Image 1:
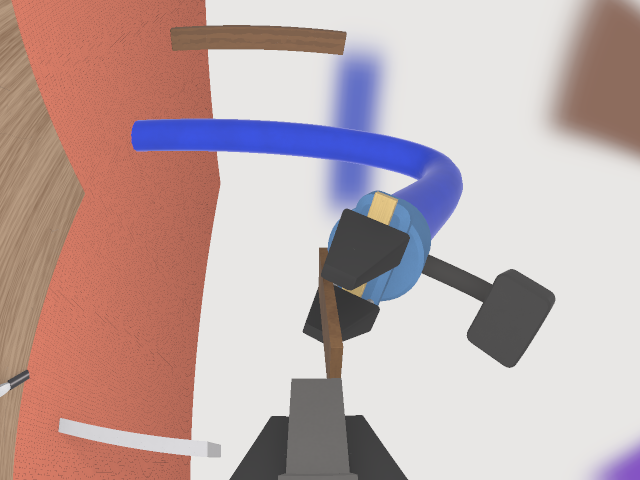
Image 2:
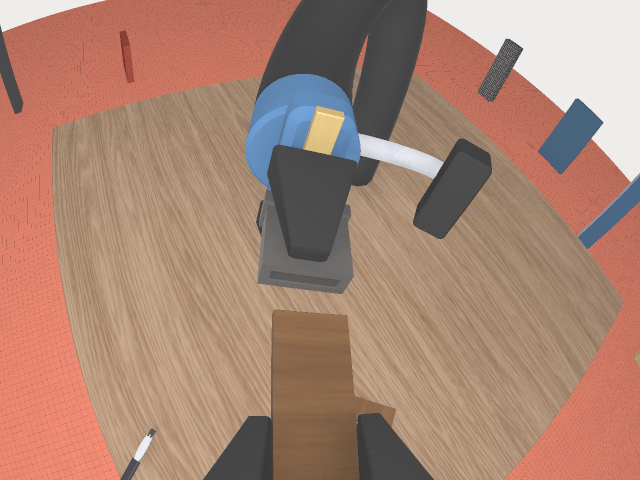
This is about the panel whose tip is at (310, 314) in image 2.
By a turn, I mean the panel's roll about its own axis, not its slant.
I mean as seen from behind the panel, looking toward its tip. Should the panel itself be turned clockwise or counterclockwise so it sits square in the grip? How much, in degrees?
counterclockwise, 15°

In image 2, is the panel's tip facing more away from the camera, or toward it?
away

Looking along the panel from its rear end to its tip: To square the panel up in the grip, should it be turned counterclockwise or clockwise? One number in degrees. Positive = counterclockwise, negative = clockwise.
15
